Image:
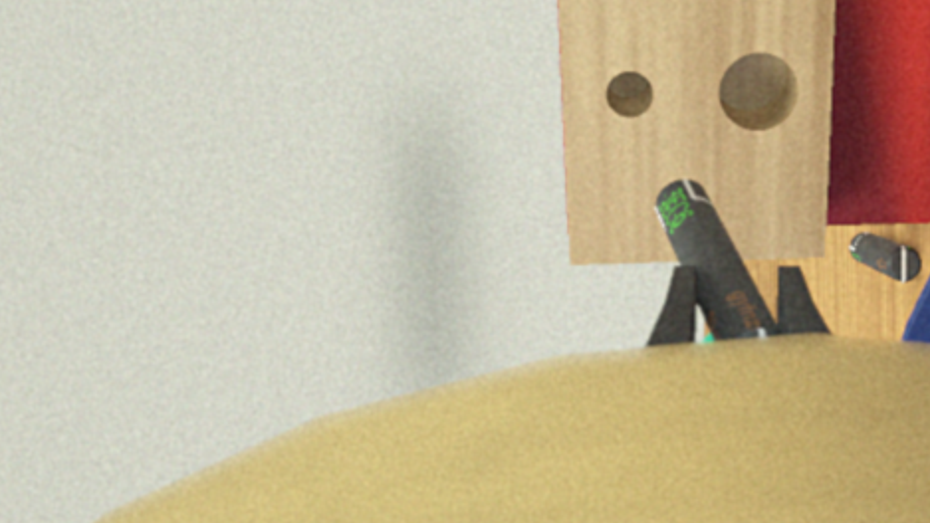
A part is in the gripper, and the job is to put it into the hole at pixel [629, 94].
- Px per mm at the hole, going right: 5.3
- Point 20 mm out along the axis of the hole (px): (633, 122)
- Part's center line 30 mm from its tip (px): (728, 299)
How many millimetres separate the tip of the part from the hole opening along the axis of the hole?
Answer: Can't tell exactly when looking along the axis: roughly 35 to 60 mm. A side view would settle it.
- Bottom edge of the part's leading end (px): (680, 219)
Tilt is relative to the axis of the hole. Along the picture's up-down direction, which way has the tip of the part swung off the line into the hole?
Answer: Upward
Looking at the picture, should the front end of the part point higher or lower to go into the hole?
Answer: lower
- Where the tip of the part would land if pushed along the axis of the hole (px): (664, 125)
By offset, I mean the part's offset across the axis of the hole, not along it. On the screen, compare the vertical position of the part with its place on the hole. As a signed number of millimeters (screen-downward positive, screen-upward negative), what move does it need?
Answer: -6 mm
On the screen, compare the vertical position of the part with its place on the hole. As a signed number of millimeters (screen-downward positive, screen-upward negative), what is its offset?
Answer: +6 mm
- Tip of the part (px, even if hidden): (680, 200)
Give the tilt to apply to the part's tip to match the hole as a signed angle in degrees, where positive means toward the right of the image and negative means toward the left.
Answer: +9°
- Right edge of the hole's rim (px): (653, 94)
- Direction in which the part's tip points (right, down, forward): [-0.25, -0.50, 0.83]
